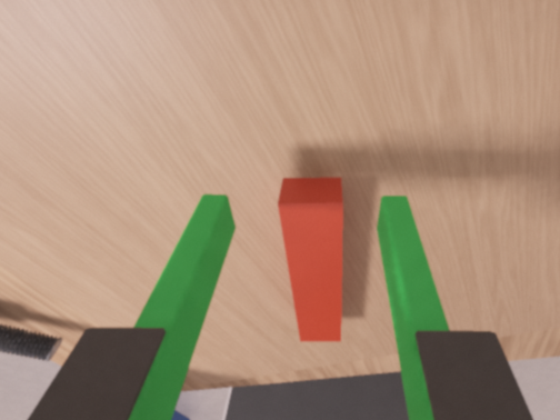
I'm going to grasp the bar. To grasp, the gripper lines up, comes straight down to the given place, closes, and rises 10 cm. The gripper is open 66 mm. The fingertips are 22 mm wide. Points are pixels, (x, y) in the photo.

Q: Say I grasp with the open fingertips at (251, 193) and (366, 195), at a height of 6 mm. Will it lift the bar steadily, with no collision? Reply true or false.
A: true
